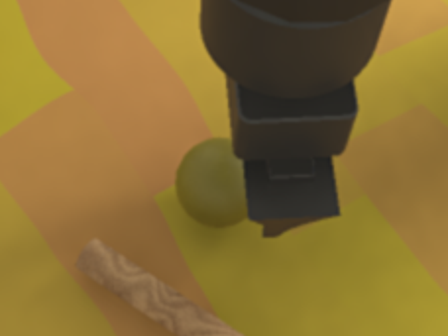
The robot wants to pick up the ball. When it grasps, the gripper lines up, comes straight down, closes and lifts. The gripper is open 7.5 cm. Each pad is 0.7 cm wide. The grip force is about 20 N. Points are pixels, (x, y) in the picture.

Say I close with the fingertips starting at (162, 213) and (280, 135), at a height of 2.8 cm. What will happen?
It's held firmly, and lifts cleanly.
